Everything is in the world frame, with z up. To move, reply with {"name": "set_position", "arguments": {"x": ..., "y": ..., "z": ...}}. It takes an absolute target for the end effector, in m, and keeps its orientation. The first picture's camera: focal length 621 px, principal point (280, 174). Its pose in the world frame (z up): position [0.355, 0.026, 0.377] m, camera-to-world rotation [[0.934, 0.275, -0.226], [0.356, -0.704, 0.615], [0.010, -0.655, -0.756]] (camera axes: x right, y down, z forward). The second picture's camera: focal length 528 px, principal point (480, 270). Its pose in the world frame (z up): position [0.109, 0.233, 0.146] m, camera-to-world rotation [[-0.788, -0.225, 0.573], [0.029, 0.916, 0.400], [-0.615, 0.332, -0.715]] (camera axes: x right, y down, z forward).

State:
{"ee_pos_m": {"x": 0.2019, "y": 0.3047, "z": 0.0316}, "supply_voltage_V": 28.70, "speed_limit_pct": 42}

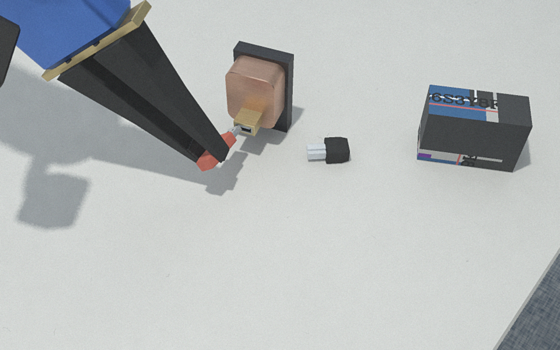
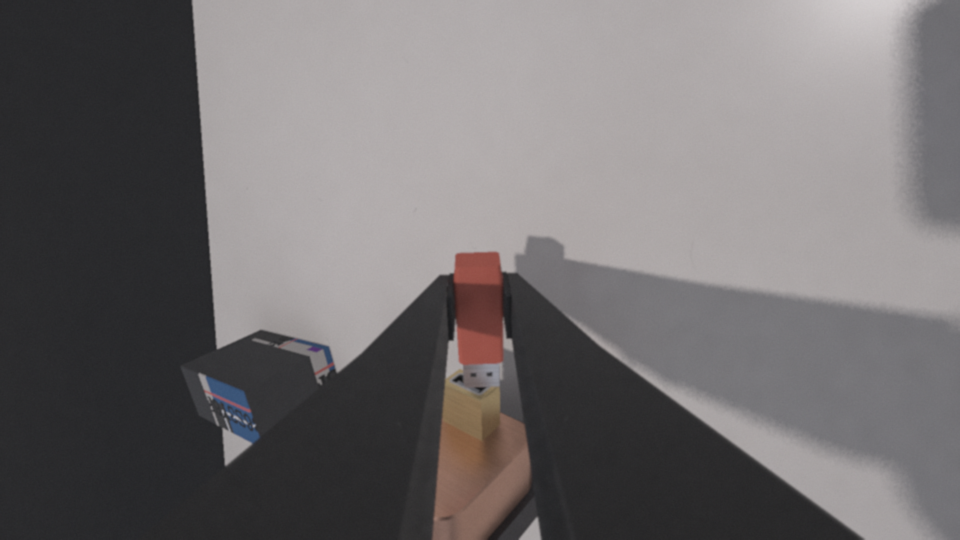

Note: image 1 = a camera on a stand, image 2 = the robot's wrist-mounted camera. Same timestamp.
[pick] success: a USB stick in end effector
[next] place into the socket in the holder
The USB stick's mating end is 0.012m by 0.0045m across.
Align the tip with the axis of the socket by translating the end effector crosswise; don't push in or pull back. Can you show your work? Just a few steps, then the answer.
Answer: Now at {"x": 0.2019, "y": 0.3047, "z": 0.0316}
Move by {"x": 0.0059, "y": 0.0000, "z": -0.0006}
x: 0.2019 + 0.0059 = 0.2078
y: 0.3047 + 0.0000 = 0.3047
z: 0.0316 - 0.0006 = 0.0310
=> {"name": "set_position", "arguments": {"x": 0.2078, "y": 0.3047, "z": 0.0310}}
